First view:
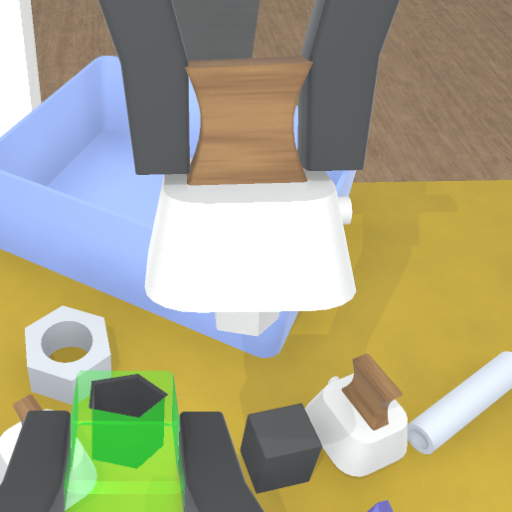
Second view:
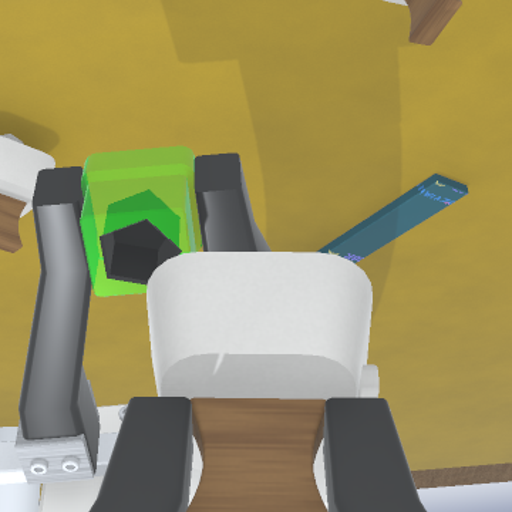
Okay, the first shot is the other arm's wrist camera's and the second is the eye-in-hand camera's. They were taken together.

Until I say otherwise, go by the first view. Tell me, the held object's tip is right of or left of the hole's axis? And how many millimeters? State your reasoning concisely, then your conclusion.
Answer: Tip at (243, 319), hole at (125, 394)
Gap along the axis ≈ 15.4 mm
Pushed straight in, it lands at (239, 388)
Its miss has a component of 113.9 px right
Scale that way ≈ 4.9 px/mm
Offset = 113.9 / 4.9 = 23.2 mm
Answer: 23.2 mm right
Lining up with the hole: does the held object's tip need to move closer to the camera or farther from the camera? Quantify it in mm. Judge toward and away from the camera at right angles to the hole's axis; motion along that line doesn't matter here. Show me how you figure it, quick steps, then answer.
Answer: The first view: tip at (243, 319), hole at (125, 394)
The second view: tip at (259, 282), hole at (138, 254)
Let g be the gap along the axis, d the offset away from the first view's camera, and s the offset to the right in the first view
s ≈ 23.2 mm
In the first view it looks 14.6 mm out along the axis: 0.86 g + 0.51 d - 0.05 s = 14.6
In the second view it looks 2.9 mm out along the axis: 0.59 g - 0.8 d - 0.1 s = 2.9
Solving: g = 15.4 mm, d = 4.9 mm
Answer: 4.9 mm closer
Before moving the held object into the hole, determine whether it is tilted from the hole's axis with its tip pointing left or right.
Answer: right
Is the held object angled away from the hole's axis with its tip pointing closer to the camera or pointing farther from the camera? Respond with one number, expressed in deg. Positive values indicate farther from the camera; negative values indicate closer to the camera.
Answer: 6
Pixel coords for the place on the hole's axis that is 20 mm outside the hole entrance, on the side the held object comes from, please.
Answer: (126, 302)
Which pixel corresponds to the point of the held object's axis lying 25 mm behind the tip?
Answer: (244, 202)
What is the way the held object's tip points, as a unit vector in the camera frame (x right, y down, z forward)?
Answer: [0.05, 0.93, 0.36]
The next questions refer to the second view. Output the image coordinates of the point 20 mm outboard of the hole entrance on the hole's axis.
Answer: (131, 320)
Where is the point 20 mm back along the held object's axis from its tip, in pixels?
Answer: (258, 366)
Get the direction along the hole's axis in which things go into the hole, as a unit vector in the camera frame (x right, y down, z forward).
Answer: [-0.03, -0.46, 0.89]
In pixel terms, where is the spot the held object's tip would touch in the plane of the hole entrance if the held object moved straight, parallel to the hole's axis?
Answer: (255, 233)
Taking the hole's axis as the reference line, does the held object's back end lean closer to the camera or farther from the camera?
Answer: farther
